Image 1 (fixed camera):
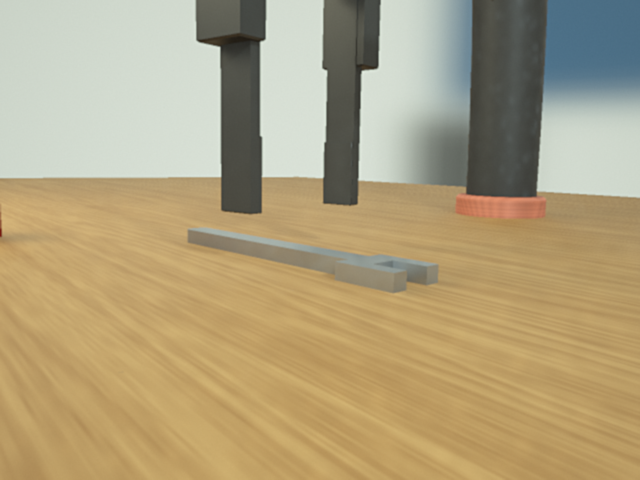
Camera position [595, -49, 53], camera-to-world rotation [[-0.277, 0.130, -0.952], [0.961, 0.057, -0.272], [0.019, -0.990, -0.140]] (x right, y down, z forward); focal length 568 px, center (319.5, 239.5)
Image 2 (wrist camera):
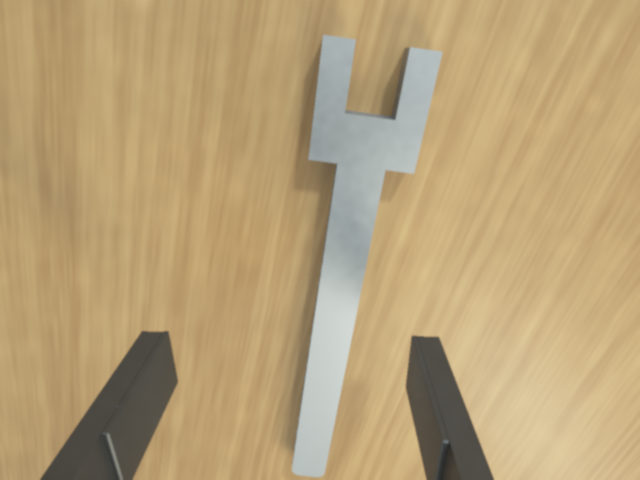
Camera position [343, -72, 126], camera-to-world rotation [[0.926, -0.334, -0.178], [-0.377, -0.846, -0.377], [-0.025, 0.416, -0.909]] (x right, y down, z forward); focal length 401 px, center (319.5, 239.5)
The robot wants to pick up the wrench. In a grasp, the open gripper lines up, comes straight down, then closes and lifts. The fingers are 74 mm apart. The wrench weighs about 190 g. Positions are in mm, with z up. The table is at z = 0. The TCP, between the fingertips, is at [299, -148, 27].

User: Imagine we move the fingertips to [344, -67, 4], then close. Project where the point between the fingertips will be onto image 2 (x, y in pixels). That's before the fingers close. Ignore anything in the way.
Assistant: [329, 33]

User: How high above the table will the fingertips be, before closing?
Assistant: 4 mm

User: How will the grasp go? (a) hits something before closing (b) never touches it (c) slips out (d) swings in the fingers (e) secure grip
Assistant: e
